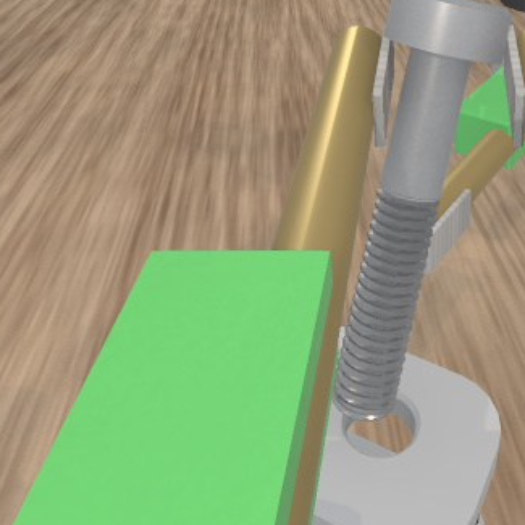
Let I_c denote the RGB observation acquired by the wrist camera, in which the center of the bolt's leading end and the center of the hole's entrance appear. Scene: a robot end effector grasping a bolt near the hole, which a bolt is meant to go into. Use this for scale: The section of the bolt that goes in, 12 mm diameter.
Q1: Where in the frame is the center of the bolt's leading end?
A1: [362, 400]

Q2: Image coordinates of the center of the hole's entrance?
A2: [381, 420]

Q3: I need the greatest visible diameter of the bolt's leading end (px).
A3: 63 px

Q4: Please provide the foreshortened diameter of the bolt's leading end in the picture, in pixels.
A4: 40 px

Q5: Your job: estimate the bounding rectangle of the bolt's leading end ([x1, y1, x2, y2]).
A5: [331, 380, 393, 422]

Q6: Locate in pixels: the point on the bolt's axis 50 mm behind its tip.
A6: [424, 127]

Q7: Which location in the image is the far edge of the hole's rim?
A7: [383, 391]

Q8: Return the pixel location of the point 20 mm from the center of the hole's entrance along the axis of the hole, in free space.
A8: [390, 325]

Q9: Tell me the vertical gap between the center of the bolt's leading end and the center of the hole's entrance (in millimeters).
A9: 4.8 mm

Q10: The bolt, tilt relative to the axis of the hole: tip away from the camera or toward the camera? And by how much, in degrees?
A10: toward, 14.0°

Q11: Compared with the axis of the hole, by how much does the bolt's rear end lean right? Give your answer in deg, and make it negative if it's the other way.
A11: +7.6

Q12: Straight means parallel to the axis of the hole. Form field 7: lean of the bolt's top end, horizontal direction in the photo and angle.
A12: Right, 7.6°
